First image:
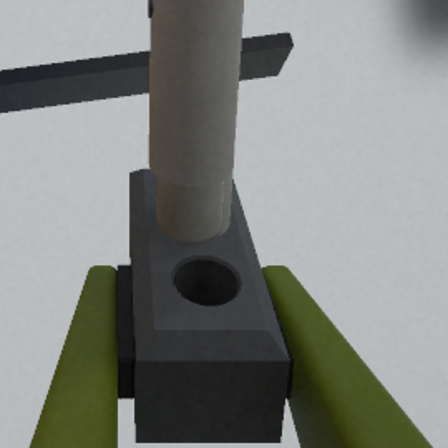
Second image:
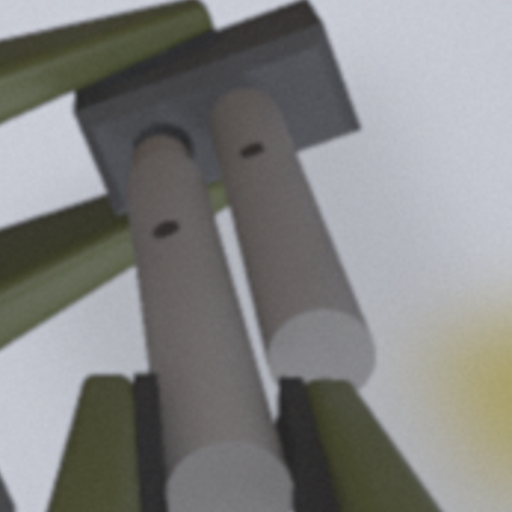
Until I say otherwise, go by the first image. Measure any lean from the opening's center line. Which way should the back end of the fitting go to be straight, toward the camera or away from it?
Toward the camera, by 2°.
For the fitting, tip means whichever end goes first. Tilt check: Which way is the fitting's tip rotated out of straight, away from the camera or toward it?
The tip is rotated 2° toward the camera.
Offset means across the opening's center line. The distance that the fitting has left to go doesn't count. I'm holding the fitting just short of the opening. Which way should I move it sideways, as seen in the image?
Right.
